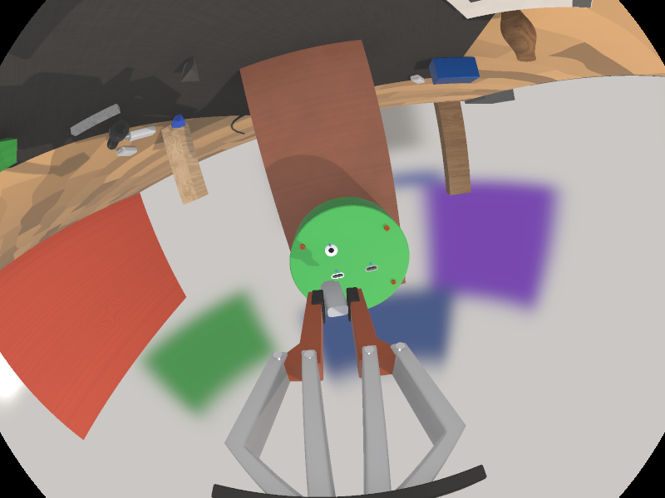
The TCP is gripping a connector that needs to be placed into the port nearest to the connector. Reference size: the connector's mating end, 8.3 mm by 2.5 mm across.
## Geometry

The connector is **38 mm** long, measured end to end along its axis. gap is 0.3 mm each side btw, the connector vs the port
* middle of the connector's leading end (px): (328, 281)
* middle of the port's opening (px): (337, 275)
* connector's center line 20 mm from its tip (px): (333, 296)
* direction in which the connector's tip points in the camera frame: [-0.17, -0.38, 0.91]
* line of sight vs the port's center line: 31°
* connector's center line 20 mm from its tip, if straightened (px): (329, 297)

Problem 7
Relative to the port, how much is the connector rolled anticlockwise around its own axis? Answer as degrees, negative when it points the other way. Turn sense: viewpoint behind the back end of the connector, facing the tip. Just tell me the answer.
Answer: -9

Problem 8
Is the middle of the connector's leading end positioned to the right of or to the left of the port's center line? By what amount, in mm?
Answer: 7.3 mm left

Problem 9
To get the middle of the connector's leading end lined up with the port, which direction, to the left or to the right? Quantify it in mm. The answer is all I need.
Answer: 7.3 mm right

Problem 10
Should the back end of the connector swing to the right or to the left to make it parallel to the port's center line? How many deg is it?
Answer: 8° left

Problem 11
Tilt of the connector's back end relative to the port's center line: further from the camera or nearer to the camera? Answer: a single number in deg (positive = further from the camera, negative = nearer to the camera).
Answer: -2
